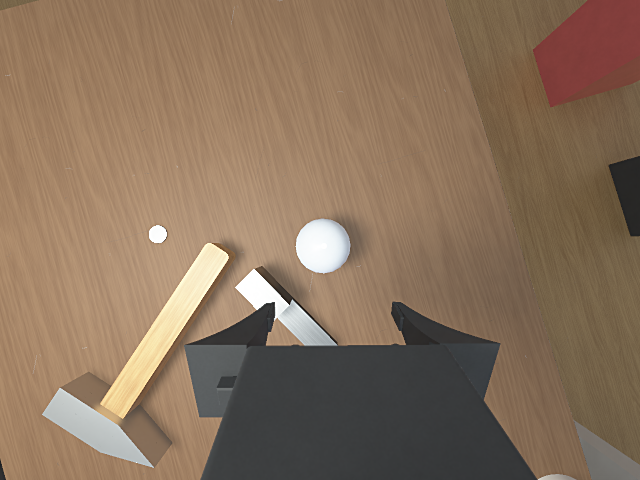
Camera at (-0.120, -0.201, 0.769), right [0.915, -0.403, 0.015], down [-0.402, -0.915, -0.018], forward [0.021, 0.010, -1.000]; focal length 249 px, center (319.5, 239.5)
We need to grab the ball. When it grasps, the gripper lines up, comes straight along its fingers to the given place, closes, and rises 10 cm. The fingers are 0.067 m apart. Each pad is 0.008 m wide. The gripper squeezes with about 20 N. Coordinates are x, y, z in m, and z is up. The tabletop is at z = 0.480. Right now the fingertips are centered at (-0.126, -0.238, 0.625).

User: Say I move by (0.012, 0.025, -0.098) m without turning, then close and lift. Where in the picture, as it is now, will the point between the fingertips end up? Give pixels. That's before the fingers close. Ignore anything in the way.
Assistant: (327, 253)

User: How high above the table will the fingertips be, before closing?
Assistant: 0.047 m

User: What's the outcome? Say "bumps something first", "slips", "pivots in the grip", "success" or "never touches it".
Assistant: slips

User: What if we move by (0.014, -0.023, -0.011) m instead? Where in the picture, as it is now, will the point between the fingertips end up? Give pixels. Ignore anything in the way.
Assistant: (367, 328)

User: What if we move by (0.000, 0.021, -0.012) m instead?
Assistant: (318, 272)
